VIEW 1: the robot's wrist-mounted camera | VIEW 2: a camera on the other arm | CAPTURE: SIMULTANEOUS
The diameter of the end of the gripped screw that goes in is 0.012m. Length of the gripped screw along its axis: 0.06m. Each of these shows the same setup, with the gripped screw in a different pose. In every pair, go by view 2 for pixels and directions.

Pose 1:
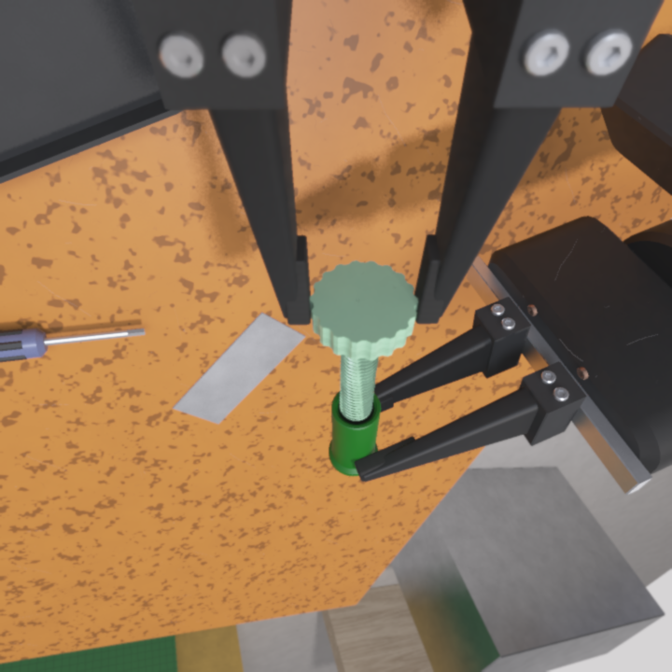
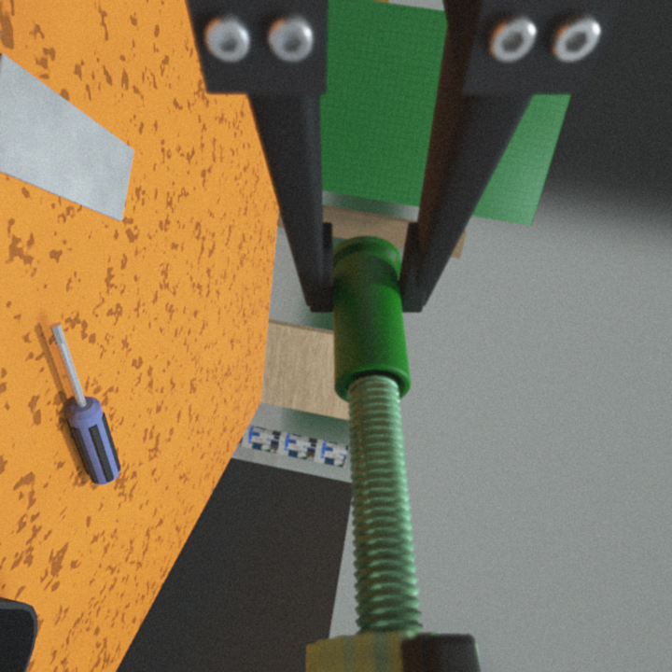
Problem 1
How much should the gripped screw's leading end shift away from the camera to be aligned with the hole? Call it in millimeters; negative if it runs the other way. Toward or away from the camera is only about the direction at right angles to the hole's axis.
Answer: -0.2
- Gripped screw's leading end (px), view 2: x=373, y=389
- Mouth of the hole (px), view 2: x=372, y=388

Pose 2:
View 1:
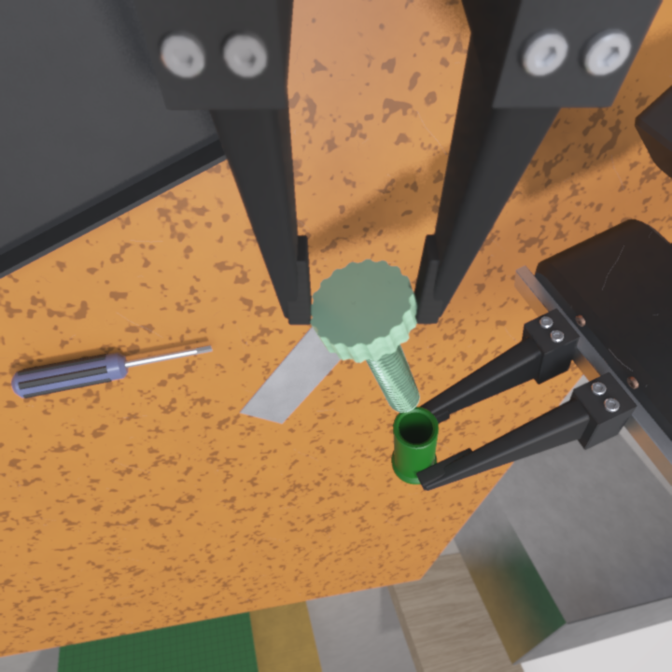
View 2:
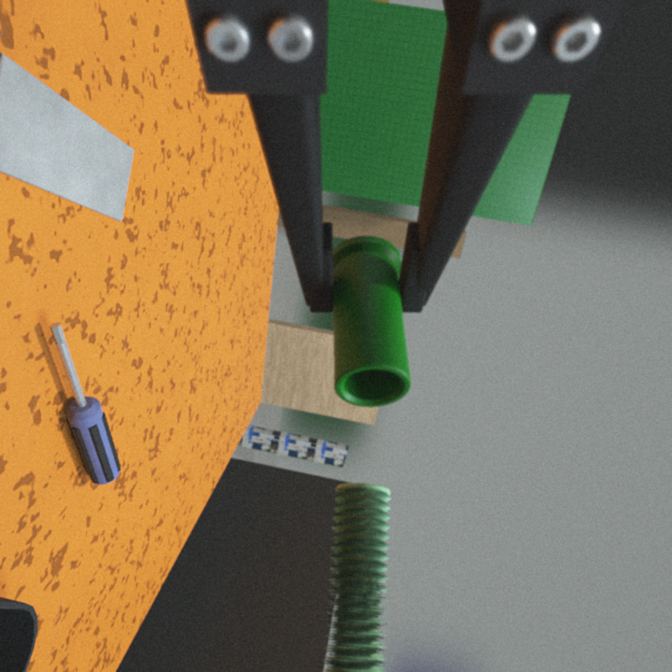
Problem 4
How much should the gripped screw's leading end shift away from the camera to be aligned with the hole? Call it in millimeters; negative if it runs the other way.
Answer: -3.3
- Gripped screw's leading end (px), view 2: x=362, y=489
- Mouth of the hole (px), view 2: x=372, y=388

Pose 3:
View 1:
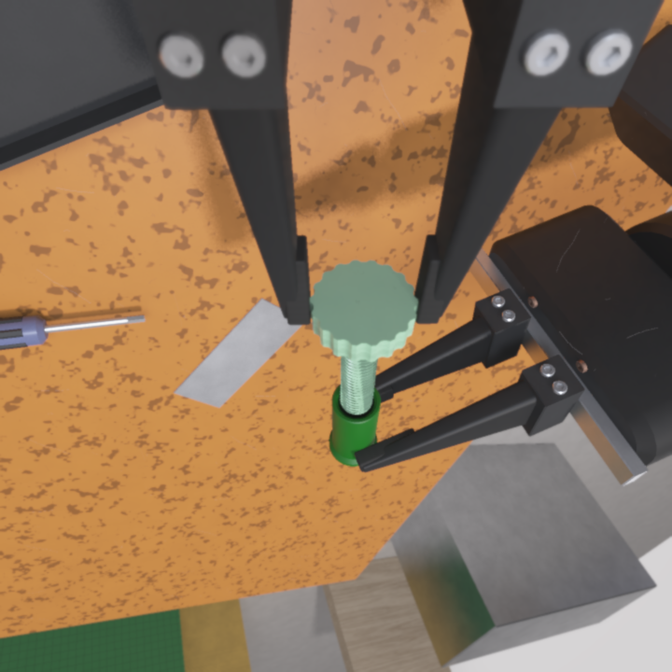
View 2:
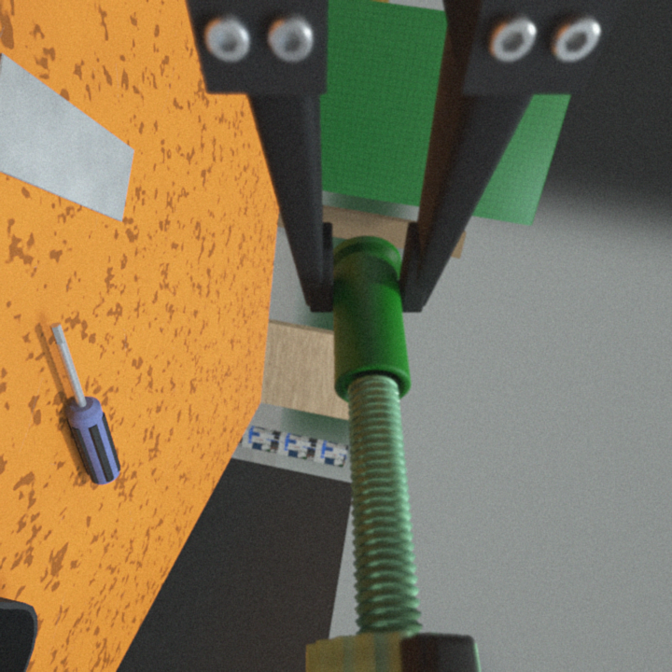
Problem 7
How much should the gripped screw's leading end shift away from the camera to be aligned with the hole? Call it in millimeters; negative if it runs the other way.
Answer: 0.0
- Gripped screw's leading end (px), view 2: x=372, y=388
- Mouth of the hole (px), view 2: x=372, y=388

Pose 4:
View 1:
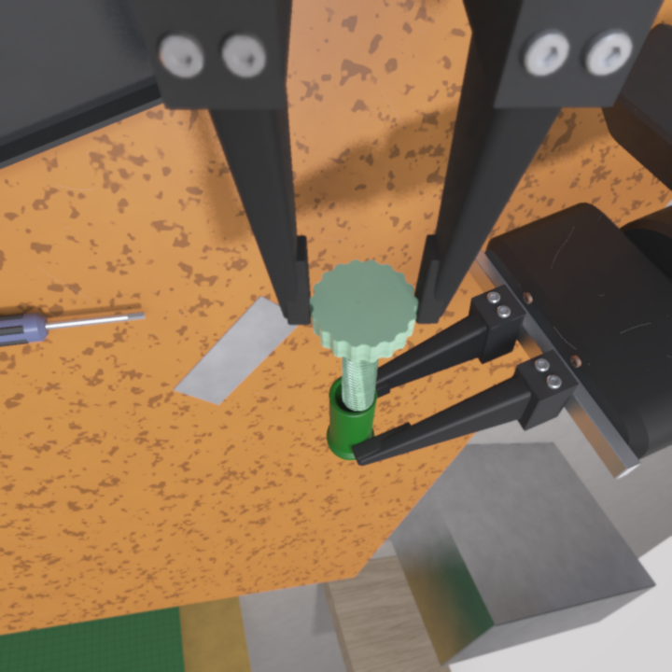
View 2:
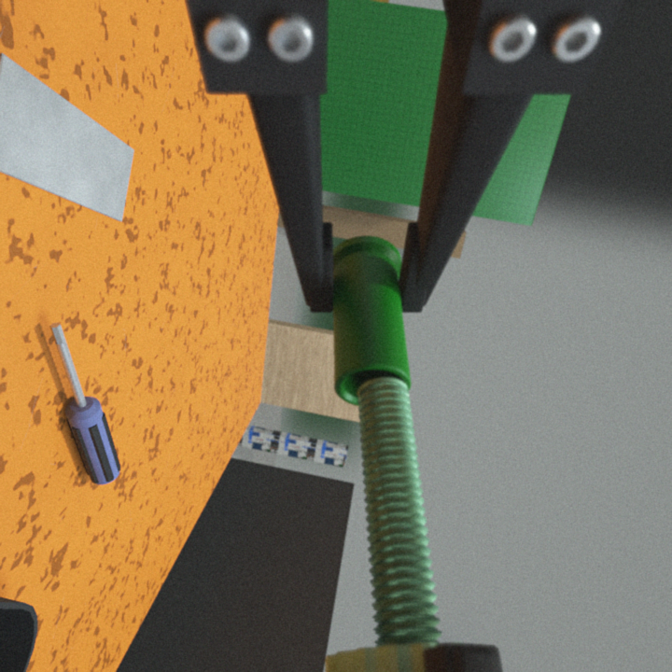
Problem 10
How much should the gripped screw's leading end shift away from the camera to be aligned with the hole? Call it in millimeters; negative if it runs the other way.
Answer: +0.8
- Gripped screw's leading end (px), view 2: x=382, y=390
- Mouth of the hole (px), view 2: x=372, y=388
